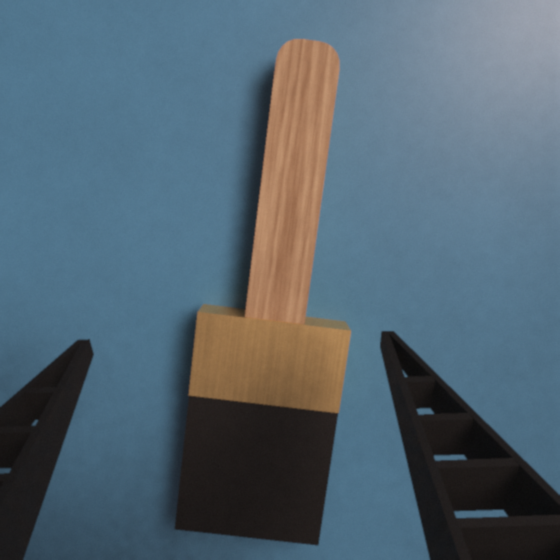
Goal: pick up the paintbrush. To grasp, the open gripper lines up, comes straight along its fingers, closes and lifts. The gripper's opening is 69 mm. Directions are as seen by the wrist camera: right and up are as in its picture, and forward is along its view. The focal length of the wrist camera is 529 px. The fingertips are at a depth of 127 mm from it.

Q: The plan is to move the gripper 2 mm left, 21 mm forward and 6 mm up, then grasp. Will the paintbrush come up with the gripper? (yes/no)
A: no
